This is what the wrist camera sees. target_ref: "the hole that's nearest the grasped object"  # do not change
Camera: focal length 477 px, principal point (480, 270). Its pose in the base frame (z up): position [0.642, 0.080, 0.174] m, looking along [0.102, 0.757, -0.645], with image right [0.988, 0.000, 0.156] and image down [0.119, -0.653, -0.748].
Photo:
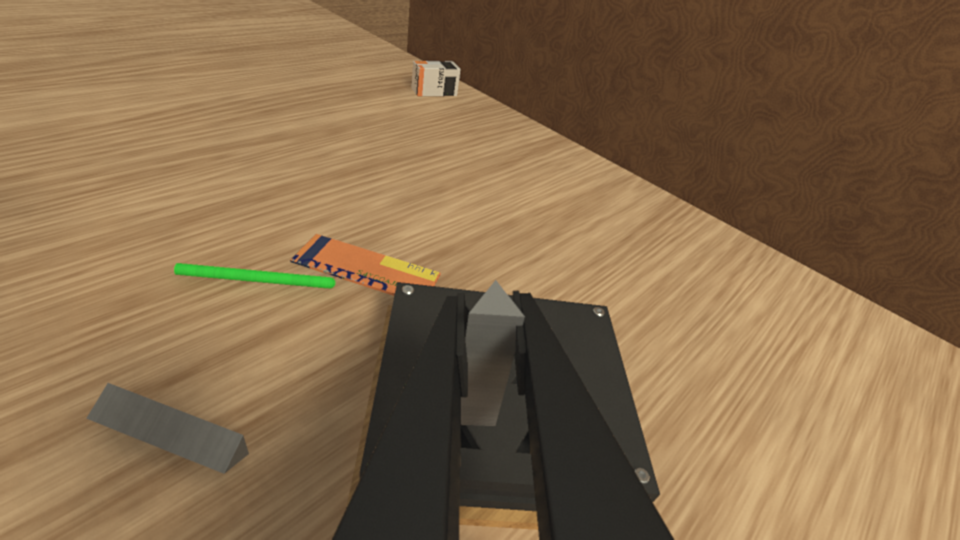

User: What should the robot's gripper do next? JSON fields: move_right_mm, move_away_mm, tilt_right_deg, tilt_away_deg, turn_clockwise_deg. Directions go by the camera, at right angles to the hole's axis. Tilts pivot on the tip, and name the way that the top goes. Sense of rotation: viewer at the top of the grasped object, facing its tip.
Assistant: {"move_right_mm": -2.7, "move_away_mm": 1.0, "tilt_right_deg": 2, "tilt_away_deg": 5, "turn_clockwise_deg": 1}
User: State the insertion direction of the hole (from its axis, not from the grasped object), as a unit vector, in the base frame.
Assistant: [0.00, 0.00, -1.00]
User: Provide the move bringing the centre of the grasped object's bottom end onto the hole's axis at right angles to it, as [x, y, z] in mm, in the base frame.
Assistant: [-2.4, 1.5, 0.0]
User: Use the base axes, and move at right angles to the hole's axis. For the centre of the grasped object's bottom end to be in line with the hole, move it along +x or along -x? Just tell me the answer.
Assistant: -x
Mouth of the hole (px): (460, 436)
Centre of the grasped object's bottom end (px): (474, 414)
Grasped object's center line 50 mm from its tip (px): (494, 314)
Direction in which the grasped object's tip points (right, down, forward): [-0.10, 0.70, 0.71]
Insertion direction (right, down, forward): [-0.16, 0.75, 0.65]
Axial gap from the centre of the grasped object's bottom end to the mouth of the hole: 16.5 mm
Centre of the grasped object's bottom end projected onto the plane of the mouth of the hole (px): (467, 441)
